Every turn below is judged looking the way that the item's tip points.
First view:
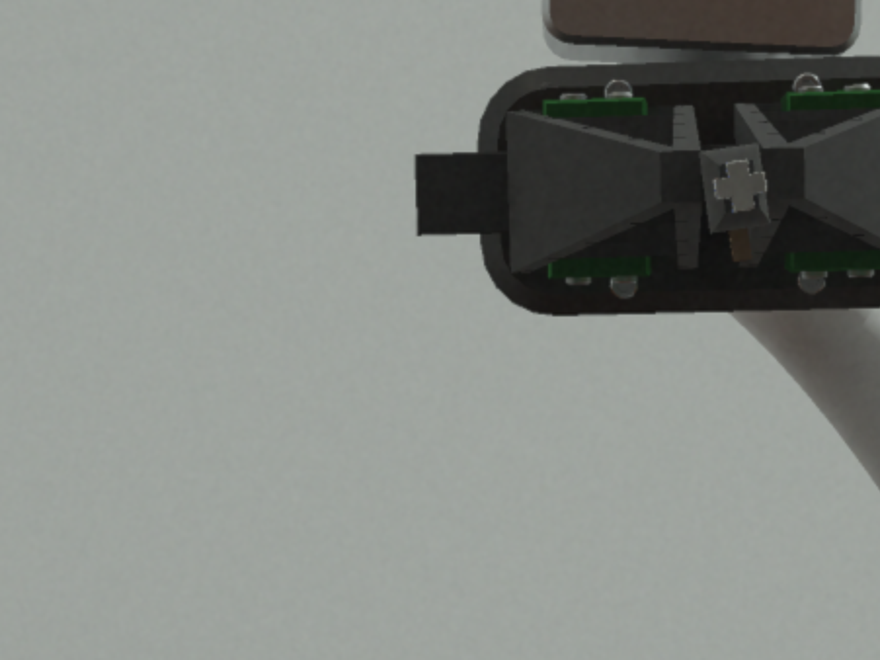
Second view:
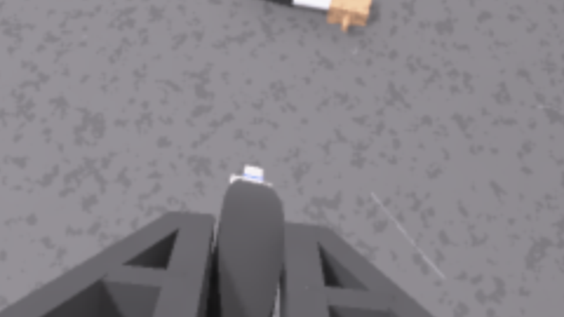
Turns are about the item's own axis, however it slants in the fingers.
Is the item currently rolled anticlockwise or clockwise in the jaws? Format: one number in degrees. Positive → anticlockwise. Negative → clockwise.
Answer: -7
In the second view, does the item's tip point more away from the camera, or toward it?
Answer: away
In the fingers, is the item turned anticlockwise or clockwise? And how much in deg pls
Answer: clockwise, 7°
